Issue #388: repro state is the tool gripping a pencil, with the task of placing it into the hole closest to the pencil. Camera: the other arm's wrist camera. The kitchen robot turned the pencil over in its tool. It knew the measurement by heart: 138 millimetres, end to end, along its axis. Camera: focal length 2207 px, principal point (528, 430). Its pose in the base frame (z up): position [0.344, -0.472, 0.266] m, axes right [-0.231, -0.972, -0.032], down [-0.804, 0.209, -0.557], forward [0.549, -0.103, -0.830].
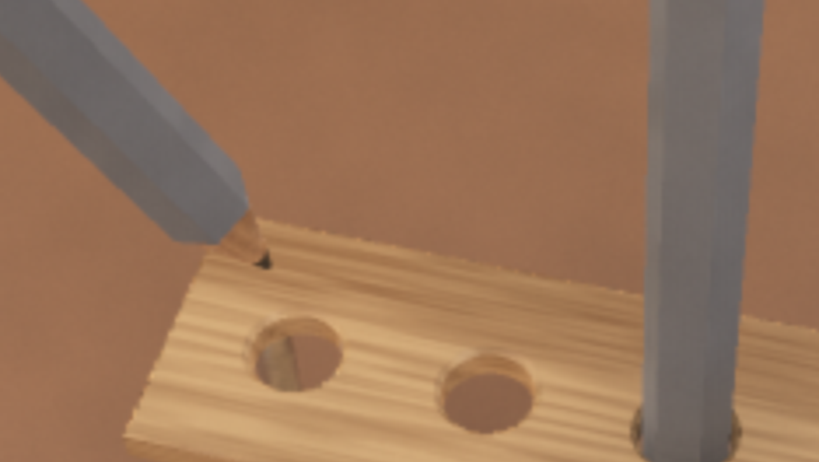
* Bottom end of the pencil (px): (267, 266)
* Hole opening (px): (295, 349)
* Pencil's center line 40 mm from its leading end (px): (70, 67)
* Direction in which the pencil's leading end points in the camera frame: [0.33, 0.37, 0.87]
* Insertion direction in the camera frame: [0.03, 0.56, 0.83]
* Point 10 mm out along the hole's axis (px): (284, 294)
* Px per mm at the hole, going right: 9.1
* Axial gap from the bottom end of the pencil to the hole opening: 0.0168 m
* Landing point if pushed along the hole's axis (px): (287, 360)

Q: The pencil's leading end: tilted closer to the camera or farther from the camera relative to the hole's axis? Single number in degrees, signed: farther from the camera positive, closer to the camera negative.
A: 6

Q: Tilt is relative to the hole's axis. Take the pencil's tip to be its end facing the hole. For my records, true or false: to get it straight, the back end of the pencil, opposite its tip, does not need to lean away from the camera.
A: False

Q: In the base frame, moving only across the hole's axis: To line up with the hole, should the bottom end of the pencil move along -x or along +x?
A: +x

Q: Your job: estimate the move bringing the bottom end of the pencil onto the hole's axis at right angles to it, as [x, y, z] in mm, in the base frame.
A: [1.3, -1.1, 0.0]

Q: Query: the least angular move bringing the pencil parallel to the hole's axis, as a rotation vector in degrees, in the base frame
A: [19, 6, 0]

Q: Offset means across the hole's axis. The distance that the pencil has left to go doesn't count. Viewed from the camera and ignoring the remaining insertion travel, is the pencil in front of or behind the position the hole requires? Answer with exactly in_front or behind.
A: in_front

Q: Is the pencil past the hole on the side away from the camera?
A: No

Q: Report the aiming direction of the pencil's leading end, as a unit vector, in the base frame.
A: [0.10, -0.33, -0.94]
